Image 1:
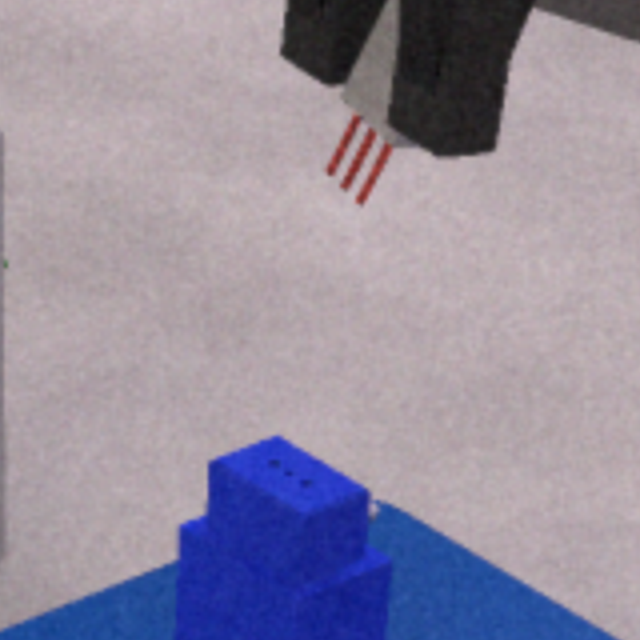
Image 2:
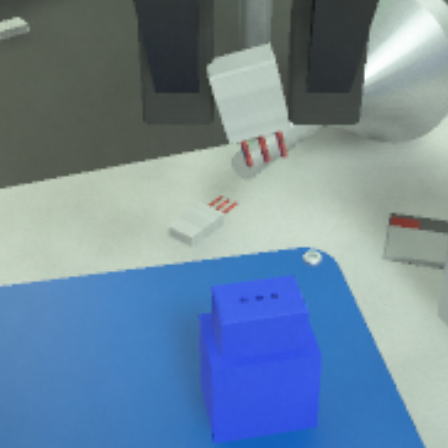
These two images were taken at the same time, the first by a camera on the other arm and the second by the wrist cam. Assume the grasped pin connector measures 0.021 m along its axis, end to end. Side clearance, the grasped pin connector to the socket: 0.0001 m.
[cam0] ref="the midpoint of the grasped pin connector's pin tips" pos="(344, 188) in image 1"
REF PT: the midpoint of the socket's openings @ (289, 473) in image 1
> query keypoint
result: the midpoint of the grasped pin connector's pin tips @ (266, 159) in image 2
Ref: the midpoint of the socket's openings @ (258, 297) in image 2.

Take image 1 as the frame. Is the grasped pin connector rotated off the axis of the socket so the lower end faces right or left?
Left
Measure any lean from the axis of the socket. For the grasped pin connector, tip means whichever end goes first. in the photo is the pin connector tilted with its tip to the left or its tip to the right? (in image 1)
left
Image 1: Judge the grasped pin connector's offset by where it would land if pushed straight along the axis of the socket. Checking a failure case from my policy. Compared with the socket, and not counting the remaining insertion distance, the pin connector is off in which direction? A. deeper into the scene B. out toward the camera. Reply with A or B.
A
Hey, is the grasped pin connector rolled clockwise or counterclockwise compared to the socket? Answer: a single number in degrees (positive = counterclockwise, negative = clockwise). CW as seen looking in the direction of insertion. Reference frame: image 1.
-3
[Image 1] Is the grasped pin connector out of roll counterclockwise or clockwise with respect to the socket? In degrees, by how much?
Clockwise, 3°
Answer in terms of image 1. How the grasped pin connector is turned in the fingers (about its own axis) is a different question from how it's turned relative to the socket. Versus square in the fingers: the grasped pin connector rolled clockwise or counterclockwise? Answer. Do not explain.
Counterclockwise
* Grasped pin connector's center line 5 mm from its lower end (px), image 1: (366, 144)
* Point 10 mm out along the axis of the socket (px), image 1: (295, 386)
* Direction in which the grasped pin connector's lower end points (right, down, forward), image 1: [-0.41, 0.75, 0.52]
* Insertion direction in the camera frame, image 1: [-0.05, 0.83, 0.56]
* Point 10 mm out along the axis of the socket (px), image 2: (259, 250)
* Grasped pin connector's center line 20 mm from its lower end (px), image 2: (240, 64)
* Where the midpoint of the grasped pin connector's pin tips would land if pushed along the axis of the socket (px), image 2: (264, 316)
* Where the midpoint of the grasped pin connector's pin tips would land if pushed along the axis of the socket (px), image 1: (324, 460)
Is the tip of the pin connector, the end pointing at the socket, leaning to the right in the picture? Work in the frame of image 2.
Yes
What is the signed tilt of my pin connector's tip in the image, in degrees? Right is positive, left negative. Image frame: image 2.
10°
